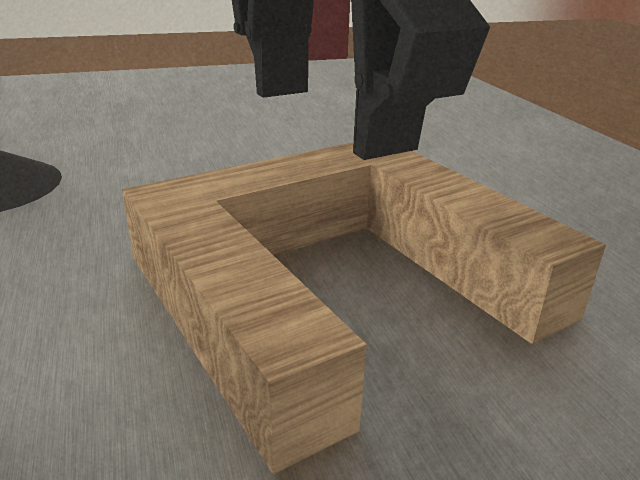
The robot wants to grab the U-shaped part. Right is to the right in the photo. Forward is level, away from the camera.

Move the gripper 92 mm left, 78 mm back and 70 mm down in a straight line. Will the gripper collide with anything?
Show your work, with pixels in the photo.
Path of the gripper's tip: (327, 118) to (64, 373)
Height above the table: 63 mm to -7 mm
After 58 mm, a finger hits the U-shaped part at (277, 259).
Answer: Yes.
